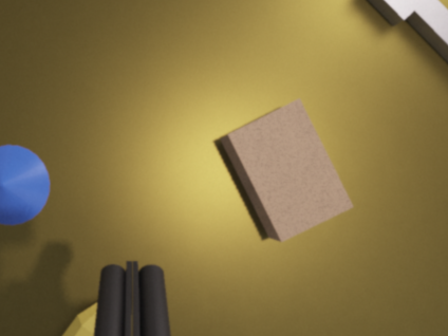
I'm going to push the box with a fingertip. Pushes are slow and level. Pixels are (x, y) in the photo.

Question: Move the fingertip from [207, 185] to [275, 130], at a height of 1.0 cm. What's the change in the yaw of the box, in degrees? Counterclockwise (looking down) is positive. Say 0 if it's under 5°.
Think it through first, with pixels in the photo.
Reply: In the photo, it goes mostly right.
The center of mass is at [283, 171].
The push's line passes above the center of mass.
Pushing right, above the center of mass, turns it clockwise.
Answer: -43
